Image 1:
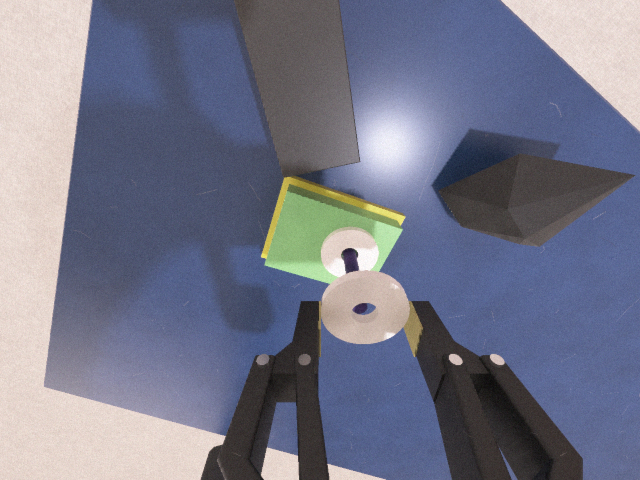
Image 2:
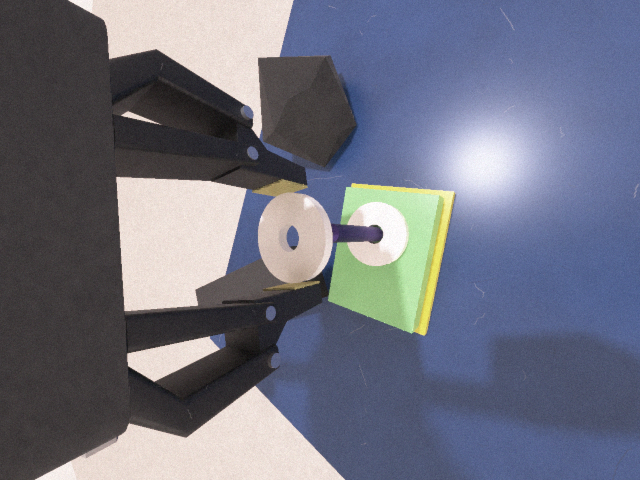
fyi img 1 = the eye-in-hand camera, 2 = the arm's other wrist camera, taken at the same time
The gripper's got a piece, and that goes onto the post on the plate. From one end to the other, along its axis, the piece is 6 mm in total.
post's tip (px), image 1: (359, 310)
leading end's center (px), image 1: (363, 305)
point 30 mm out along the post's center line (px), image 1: (368, 357)
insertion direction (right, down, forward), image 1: [0.00, -0.48, 0.88]
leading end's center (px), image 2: (296, 237)
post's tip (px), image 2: (328, 233)
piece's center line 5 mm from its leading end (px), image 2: (289, 238)
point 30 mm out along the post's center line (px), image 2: (287, 232)
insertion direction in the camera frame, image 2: [0.57, 0.00, 0.82]
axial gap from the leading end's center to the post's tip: 9.5 mm
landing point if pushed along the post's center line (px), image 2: (308, 237)
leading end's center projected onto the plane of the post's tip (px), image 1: (360, 292)
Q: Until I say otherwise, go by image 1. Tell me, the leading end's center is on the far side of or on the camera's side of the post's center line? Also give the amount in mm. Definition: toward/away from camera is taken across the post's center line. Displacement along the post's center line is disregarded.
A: camera's side, 12.4 mm
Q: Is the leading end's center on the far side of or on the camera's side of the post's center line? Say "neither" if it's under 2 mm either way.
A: camera's side
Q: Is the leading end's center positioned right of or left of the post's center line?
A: right
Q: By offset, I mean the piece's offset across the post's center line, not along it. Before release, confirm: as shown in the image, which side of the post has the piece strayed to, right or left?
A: Right
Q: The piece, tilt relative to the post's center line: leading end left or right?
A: right
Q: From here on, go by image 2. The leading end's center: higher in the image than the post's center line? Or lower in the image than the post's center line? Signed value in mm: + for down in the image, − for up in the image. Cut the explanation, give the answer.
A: 2.3
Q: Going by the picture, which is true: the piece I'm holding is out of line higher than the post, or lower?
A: lower
